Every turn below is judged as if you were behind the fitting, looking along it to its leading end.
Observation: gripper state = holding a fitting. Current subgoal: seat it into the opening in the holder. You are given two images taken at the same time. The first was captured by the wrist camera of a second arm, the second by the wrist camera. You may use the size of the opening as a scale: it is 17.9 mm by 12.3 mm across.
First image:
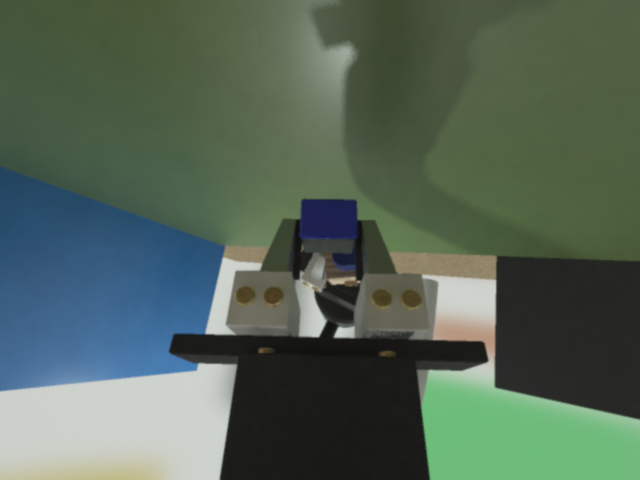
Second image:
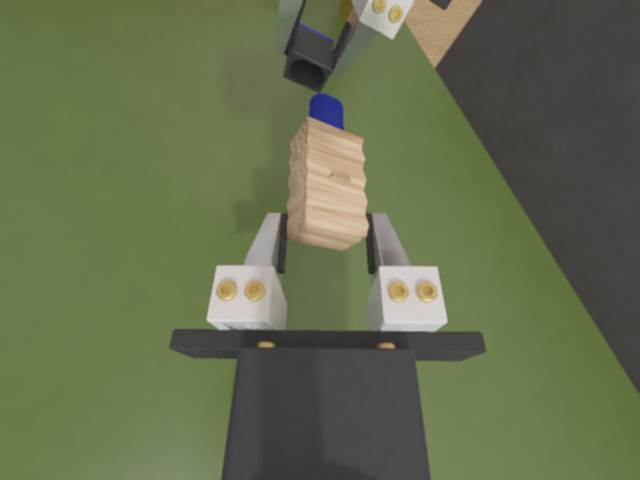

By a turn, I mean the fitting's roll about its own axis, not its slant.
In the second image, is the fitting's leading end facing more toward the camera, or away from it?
away
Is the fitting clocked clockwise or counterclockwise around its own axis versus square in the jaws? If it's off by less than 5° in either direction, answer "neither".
clockwise
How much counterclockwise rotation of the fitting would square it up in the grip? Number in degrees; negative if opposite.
30
